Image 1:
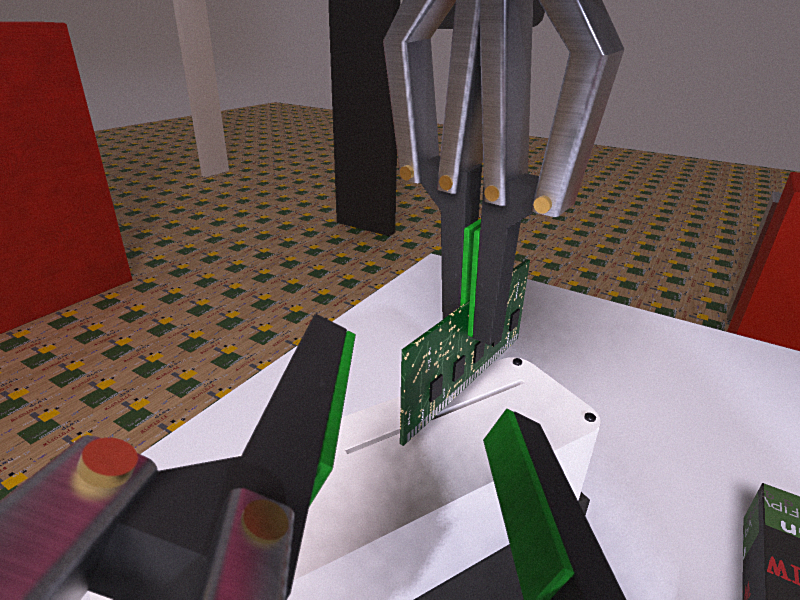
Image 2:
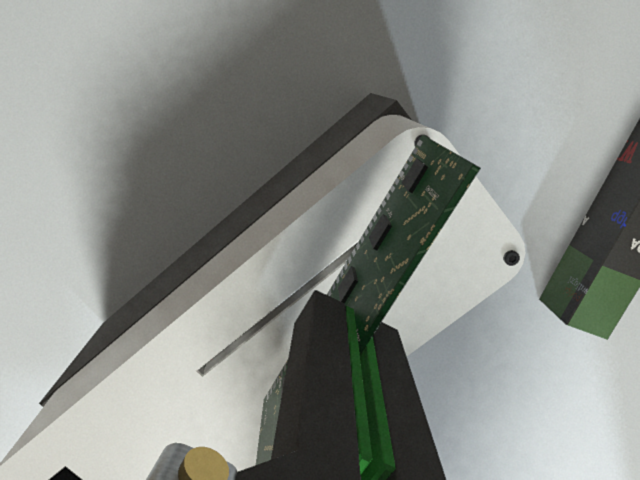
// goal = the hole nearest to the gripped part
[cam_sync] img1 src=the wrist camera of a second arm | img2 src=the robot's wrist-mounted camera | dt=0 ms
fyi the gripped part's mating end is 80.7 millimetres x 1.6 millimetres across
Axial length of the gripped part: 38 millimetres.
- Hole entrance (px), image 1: (443, 412)
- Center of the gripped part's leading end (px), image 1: (466, 384)
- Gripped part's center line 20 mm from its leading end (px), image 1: (471, 341)
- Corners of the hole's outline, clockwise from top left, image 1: (349, 448), (518, 380), (522, 383), (351, 451)
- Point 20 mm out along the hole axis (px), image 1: (446, 370)
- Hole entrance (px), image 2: (307, 287)
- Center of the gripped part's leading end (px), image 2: (339, 278)
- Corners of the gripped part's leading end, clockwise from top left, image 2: (418, 141), (424, 144), (272, 396), (266, 393)
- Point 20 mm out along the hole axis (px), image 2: (308, 320)
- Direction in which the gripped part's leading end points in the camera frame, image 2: [-0.03, -0.32, 0.95]
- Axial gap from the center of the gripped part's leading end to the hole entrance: 10 mm
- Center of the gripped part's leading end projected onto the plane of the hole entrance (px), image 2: (336, 264)
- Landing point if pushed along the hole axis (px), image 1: (464, 404)
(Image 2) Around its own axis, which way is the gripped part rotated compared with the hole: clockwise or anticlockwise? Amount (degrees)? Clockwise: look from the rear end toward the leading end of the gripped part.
Anticlockwise, 21.1 degrees
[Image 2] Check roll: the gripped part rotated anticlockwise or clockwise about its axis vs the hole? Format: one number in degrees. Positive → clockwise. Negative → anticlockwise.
-21.1
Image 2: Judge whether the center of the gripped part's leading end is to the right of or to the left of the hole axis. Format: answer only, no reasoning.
Right
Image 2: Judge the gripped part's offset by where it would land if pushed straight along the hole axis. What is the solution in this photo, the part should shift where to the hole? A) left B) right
A
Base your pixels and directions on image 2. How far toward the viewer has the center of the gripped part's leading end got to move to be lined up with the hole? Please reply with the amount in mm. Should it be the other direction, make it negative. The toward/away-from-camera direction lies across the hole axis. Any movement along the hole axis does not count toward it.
-6
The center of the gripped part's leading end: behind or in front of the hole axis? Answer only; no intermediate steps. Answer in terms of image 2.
In front
